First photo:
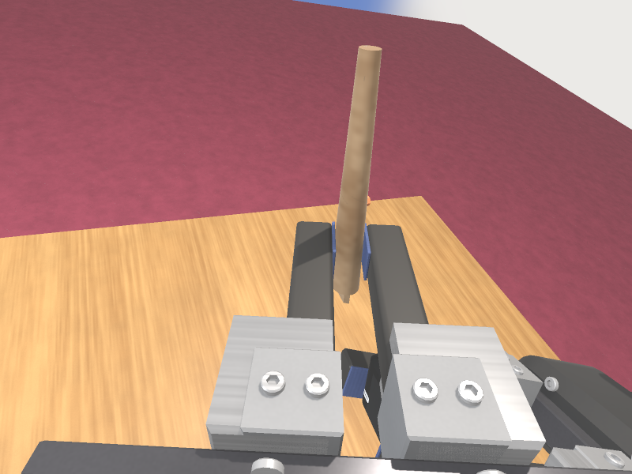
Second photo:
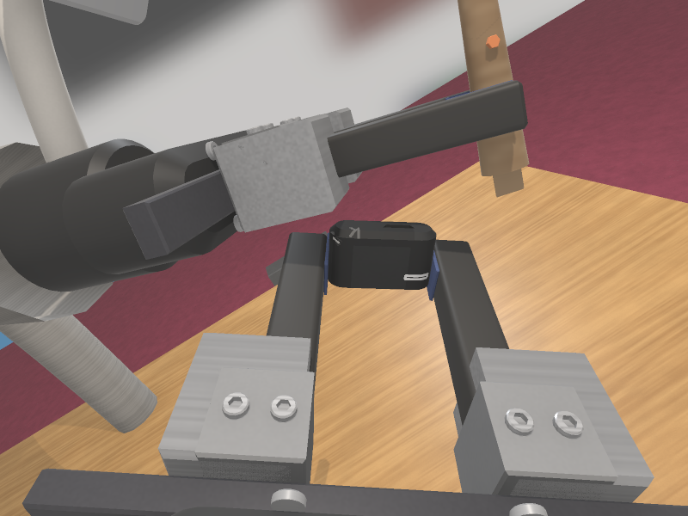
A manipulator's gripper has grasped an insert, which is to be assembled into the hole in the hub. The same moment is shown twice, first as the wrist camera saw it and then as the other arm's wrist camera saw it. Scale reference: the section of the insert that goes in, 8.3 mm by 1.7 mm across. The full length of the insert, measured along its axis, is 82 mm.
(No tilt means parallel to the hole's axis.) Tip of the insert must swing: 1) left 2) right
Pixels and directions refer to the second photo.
1
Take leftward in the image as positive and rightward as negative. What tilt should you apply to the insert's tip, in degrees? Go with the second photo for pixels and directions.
20.5°
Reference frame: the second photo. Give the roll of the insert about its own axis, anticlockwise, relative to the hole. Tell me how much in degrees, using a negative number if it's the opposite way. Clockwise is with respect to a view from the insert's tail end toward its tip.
7.8
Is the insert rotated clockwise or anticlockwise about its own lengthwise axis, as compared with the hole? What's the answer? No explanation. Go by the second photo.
Anticlockwise
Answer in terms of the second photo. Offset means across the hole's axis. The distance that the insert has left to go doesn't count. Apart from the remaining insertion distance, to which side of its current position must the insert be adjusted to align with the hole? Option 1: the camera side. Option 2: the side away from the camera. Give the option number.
1
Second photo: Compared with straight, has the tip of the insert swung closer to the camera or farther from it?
closer
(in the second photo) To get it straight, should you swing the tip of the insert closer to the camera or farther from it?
farther
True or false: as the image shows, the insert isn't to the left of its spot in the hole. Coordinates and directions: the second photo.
True
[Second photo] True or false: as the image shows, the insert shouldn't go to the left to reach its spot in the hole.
False
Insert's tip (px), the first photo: (342, 296)
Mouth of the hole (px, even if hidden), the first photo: (394, 369)
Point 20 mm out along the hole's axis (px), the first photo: (407, 307)
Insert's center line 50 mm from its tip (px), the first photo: (356, 170)
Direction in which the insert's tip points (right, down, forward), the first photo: [-0.03, 0.82, 0.58]
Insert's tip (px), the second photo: (508, 192)
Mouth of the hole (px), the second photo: (398, 226)
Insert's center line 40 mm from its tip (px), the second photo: (484, 42)
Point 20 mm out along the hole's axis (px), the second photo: (407, 153)
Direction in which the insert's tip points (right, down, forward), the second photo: [0.28, 0.91, 0.30]
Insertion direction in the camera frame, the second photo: [-0.04, 0.88, 0.47]
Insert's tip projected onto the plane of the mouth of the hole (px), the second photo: (502, 218)
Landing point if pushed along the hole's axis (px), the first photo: (339, 315)
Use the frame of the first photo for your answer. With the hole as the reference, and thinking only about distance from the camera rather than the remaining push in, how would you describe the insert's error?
Further from the camera than the target
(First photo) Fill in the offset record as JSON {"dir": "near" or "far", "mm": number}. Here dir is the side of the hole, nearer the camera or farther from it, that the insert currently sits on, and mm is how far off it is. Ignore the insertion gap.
{"dir": "far", "mm": 25.4}
